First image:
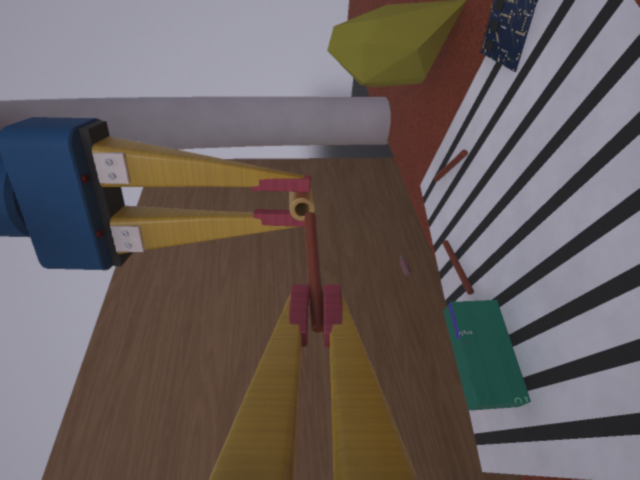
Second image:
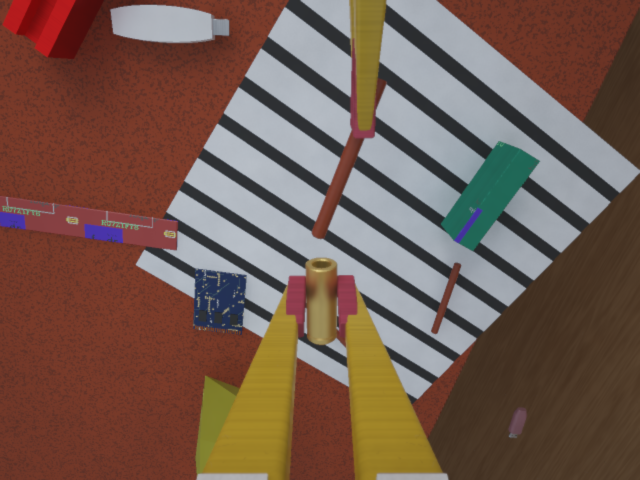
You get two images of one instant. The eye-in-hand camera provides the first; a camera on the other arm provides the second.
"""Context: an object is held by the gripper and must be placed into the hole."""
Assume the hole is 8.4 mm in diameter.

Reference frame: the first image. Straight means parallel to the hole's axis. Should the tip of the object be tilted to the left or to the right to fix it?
The tip should be tilted to the left.

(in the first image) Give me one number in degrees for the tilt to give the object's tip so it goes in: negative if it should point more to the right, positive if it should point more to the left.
+3°

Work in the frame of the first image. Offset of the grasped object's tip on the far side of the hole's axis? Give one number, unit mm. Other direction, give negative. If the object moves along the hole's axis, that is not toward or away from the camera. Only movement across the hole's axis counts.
-1.3

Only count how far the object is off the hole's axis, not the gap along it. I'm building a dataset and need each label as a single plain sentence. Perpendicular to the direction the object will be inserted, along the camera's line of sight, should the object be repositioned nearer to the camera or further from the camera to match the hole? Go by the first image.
It should be repositioned further from the camera.

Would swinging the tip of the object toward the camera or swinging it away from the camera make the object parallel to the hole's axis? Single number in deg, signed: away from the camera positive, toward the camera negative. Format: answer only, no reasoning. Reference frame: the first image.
+20

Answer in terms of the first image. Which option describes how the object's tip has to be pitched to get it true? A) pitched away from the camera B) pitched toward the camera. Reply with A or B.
A

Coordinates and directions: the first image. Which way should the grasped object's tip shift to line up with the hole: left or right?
Left

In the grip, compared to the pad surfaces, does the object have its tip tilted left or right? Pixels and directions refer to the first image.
Left
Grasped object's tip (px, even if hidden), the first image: (310, 215)
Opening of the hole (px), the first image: (302, 209)
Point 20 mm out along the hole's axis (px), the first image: (304, 225)
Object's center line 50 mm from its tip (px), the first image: (315, 291)
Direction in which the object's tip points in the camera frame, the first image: [-0.07, -0.75, 0.66]
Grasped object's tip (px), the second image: (317, 236)
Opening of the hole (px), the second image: (321, 263)
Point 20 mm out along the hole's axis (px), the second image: (321, 221)
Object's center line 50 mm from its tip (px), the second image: (360, 128)
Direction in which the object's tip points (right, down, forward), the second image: [-0.35, 0.86, 0.36]
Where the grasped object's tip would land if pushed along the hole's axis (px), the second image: (317, 260)
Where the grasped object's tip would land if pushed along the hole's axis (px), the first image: (308, 206)
